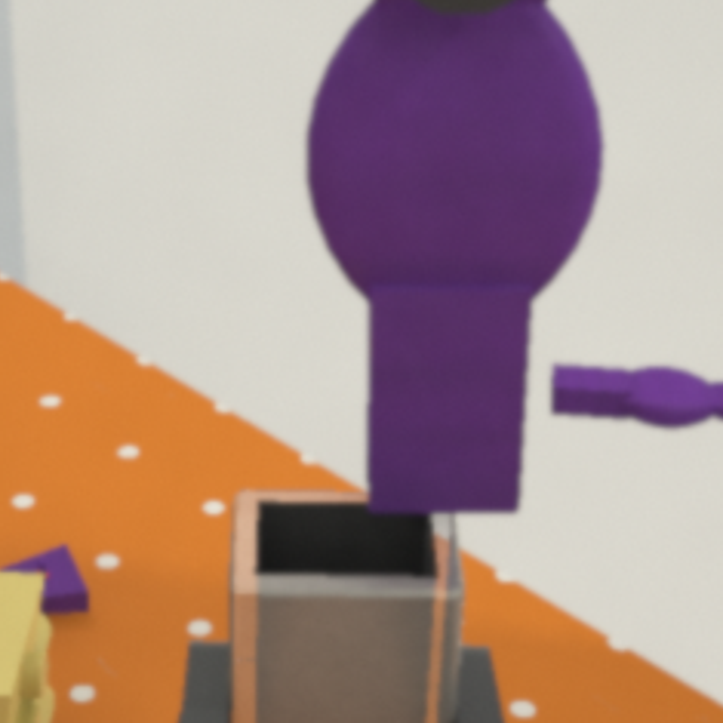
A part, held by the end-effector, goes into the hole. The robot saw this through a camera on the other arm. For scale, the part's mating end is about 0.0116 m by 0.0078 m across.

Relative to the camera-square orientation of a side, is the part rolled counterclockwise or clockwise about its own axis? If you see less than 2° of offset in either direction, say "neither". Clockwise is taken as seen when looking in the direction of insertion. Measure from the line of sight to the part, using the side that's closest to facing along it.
Counterclockwise
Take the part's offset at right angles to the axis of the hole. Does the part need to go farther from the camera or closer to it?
Closer to the camera, by 6 mm.
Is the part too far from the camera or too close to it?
Too far from the camera, by 6 mm.
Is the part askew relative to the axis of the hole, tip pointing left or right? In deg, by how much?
2° right
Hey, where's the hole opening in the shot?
[345, 538]
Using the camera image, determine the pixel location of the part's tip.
[440, 487]
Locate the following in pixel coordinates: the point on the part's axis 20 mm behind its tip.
[449, 253]
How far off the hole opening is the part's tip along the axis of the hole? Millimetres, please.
1 mm
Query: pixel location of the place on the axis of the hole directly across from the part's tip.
[345, 526]
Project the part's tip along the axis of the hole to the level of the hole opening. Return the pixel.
[440, 498]
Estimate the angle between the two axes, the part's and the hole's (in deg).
2
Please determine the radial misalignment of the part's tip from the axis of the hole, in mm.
9
